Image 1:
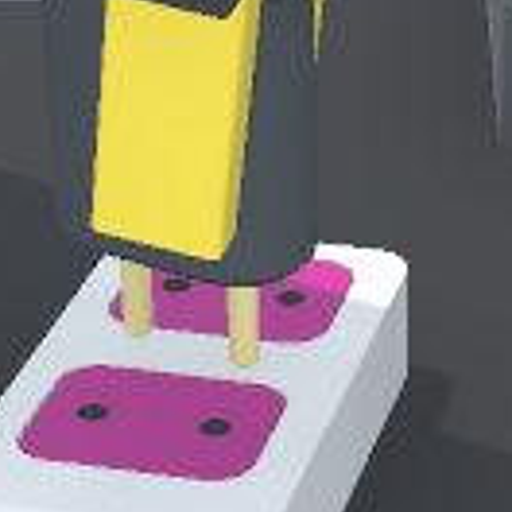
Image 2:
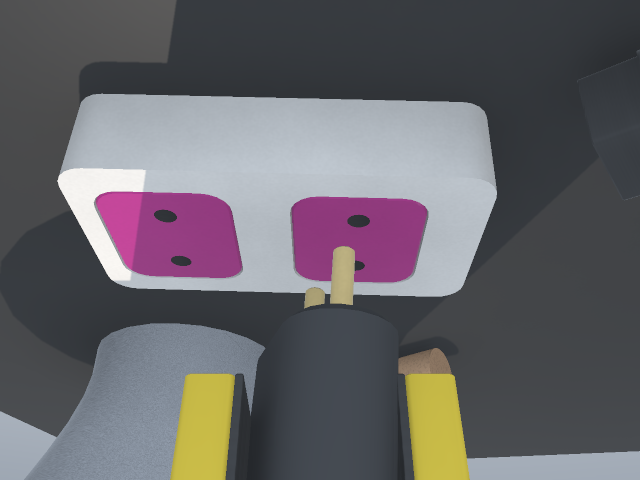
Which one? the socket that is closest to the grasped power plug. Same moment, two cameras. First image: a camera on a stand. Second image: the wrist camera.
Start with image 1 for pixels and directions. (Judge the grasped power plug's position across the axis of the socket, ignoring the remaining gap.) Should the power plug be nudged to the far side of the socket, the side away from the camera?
No
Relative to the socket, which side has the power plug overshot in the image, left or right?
Right
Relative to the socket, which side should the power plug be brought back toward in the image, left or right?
Left
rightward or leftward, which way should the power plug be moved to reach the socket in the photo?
leftward
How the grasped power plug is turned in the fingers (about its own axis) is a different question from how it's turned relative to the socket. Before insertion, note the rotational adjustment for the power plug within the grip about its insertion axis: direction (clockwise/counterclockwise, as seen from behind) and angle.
Counterclockwise, 18°
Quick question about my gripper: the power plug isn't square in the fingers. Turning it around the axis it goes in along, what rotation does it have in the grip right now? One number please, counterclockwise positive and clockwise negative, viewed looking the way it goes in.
-18°
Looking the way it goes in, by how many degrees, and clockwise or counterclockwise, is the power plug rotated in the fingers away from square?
It's rotated 18° clockwise away from square.
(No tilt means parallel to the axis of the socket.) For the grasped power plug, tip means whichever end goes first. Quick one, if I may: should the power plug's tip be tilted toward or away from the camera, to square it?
Away
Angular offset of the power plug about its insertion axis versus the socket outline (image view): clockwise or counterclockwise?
clockwise
